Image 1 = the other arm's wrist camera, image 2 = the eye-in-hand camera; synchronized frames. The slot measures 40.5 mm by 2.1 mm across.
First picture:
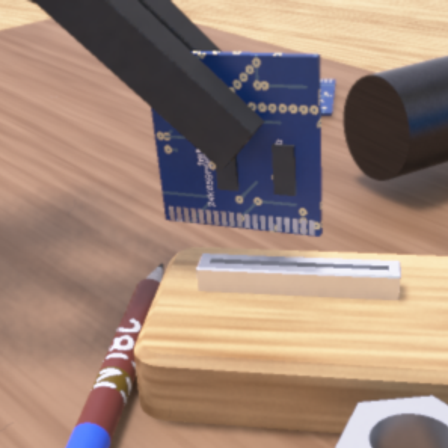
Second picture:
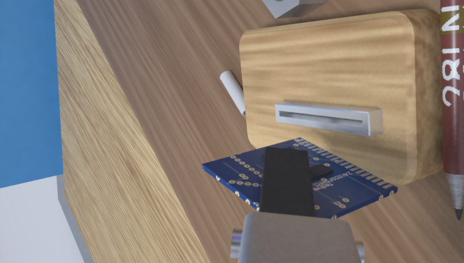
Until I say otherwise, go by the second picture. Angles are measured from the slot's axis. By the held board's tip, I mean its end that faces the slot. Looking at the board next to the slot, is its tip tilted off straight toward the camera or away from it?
Its tip is tilted off away from the camera.
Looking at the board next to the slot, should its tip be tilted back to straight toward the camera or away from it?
Its tip should be tilted back toward the camera.
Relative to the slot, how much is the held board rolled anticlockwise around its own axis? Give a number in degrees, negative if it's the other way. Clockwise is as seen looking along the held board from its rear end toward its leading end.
-15
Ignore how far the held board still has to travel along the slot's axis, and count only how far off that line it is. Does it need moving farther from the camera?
Yes.
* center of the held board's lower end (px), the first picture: [241, 227]
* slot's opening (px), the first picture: [298, 264]
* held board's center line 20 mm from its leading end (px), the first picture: [235, 146]
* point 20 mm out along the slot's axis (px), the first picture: [300, 181]
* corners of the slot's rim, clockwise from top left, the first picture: [211, 258], [388, 265], [388, 270], [209, 262]
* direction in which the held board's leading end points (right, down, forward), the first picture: [0.10, 0.79, 0.60]
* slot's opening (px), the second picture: [316, 118]
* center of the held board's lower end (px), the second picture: [344, 161]
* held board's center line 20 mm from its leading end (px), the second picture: [297, 177]
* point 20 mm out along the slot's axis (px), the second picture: [268, 128]
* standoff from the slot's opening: 2.7 mm
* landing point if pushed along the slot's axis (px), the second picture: [350, 160]
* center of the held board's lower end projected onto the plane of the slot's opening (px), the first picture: [241, 237]
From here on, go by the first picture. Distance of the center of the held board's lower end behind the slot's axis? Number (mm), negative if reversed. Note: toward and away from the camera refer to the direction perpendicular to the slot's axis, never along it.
13.7
